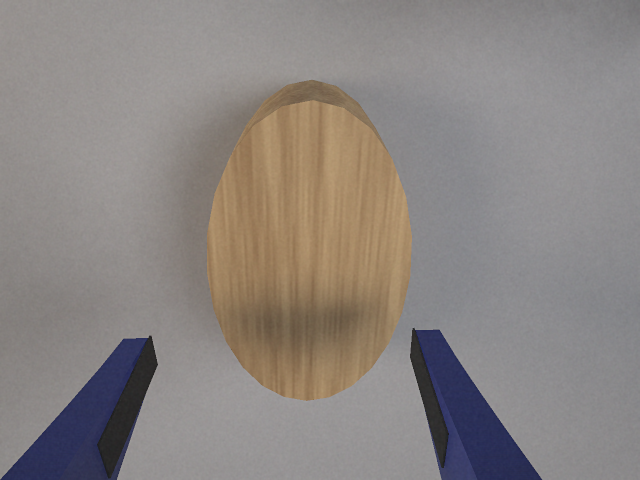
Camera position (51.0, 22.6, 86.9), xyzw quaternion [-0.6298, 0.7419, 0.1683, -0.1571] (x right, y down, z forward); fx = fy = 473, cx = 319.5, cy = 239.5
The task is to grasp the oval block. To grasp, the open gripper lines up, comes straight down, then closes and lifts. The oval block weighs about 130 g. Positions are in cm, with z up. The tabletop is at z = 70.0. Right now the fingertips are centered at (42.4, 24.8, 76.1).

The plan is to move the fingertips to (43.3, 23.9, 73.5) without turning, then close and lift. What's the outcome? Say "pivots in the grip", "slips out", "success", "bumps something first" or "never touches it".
success
